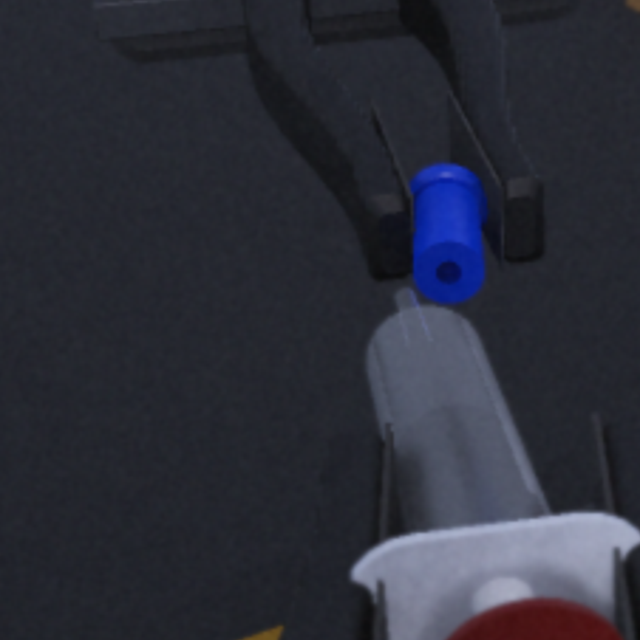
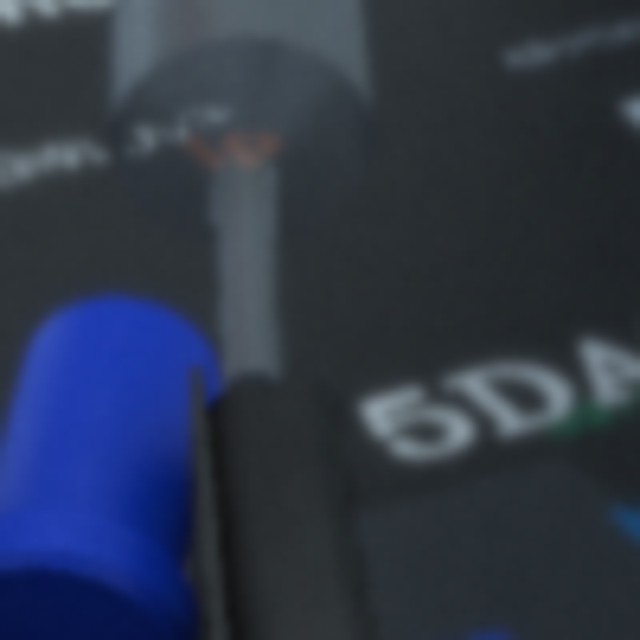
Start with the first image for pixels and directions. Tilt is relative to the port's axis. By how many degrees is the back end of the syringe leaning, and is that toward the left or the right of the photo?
7°, toward the right.
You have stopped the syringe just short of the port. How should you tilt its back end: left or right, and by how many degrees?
Left, 7°
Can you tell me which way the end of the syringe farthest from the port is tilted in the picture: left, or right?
Right
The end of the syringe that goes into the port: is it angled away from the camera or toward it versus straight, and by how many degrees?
Away from the camera, 7°
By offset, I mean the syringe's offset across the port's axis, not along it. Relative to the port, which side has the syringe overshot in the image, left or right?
Left
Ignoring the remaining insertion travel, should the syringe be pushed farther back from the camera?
No.
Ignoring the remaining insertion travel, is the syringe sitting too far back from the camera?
Yes.
